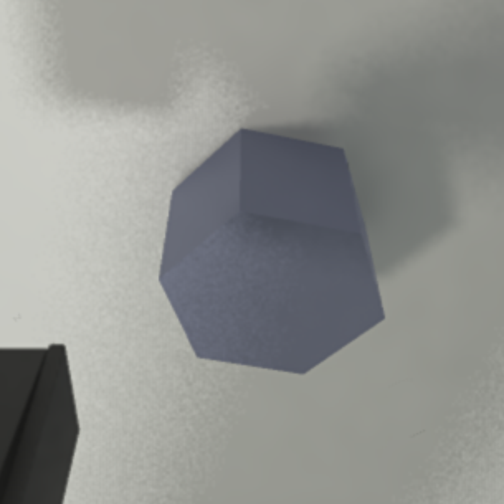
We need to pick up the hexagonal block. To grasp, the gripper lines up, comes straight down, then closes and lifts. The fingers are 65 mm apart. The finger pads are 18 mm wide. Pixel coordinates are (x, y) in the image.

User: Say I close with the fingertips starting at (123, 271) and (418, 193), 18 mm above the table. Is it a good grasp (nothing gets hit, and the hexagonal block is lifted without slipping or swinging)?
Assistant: Yes.
